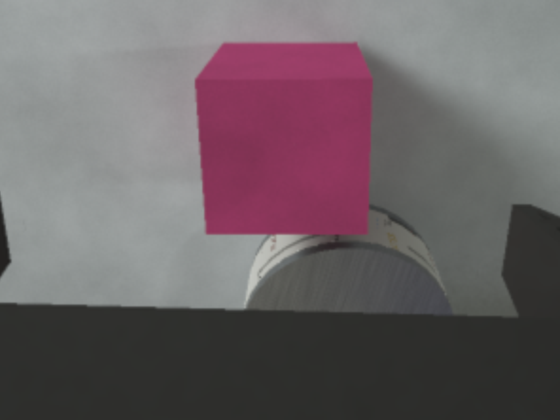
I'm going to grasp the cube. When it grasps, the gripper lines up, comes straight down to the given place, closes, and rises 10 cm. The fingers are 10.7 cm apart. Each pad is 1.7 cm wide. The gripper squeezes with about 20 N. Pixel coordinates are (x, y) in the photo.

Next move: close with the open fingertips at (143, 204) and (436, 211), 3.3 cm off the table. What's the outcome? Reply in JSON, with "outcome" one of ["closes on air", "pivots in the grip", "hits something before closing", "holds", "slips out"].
{"outcome": "holds"}
